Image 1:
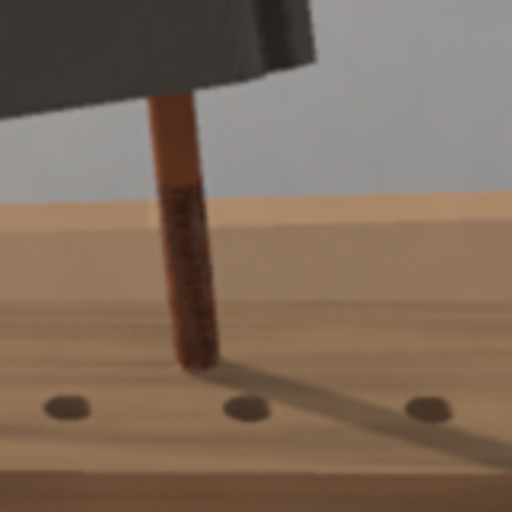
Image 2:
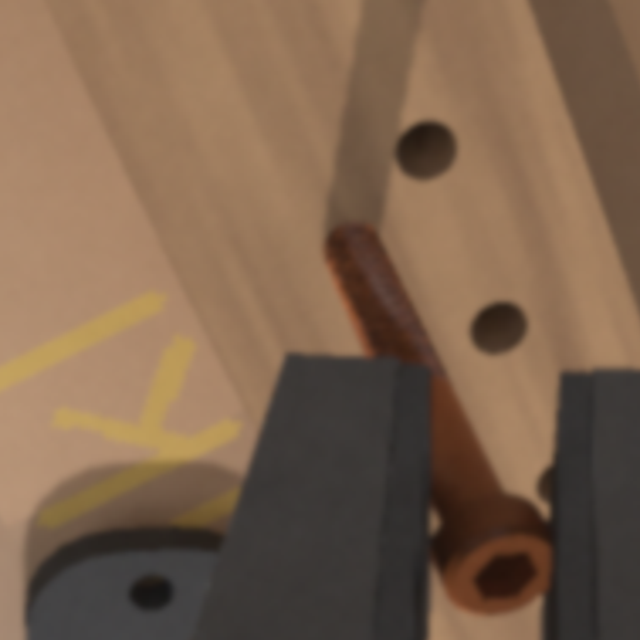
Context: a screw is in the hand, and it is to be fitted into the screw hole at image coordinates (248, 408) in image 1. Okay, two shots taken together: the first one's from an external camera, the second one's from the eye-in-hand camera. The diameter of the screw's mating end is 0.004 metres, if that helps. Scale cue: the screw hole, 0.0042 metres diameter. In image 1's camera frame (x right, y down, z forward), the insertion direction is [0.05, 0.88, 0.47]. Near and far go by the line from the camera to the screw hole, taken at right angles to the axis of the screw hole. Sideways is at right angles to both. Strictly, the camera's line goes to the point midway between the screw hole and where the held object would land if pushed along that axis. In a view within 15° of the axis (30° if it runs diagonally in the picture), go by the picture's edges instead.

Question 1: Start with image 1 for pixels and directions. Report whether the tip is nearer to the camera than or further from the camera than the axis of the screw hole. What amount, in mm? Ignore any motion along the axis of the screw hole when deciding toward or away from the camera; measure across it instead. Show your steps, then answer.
Image 1: tip at (197, 361), screw hole at (248, 408)
Image 2: tip at (351, 245), screw hole at (426, 150)
Let g be the gap along the axis, d the offset away from image 1's camera, and s the offset to the right in image 1
s ≈ -4.2 mm
In image 1 it looks 3.7 mm out along the axis: 0.85 g + 0.52 d + 0.01 s = 3.7
In image 2 it looks -7.5 mm across the axis (right is positive): -0.97 d + 0.26 s = -7.5
Solving: g = 0.4 mm, d = 6.6 mm
So: 6.6 mm further

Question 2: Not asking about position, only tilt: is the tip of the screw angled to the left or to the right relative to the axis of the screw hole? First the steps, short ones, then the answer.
Tip at (197, 361)
20 mm back along its center line: (175, 144)
If it were straight, that would be at (203, 145)
The difference has a component of 27.8 px to the left
At about 12.54 px/mm, that's 27.8 / 12.54 = 2.2 mm
Its back end leans asin(2.2 / 20) = 6° that way, so its tip points to the right
So: right

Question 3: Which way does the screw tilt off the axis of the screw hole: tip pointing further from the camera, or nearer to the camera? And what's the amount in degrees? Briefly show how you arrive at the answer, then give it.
If it were straight, the screw would be seen about 60° from end-on
It's seen about 61° from end-on
Its back end leans 61 - 60 = 1° further from the camera, so its tip points nearer to the camera
So: 1° nearer

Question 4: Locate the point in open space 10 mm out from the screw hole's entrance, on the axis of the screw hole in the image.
(252, 300)

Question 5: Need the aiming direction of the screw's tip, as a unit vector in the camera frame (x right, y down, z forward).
[0.15, 0.89, 0.43]

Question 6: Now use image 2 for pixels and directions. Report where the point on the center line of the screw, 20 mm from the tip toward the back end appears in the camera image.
(437, 432)

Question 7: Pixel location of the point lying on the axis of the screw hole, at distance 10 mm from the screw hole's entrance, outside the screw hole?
(470, 214)

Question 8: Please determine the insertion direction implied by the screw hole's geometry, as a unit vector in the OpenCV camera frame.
[-0.34, -0.31, 0.89]

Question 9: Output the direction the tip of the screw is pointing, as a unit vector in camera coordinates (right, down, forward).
[-0.35, -0.41, 0.84]

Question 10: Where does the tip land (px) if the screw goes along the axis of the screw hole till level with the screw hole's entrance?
(349, 243)

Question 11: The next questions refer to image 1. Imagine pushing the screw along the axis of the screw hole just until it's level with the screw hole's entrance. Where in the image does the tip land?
(197, 365)

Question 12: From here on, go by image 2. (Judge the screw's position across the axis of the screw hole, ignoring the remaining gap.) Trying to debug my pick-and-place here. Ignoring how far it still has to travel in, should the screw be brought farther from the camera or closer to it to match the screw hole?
Closer

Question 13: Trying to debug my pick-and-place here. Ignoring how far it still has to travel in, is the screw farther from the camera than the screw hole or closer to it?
Farther
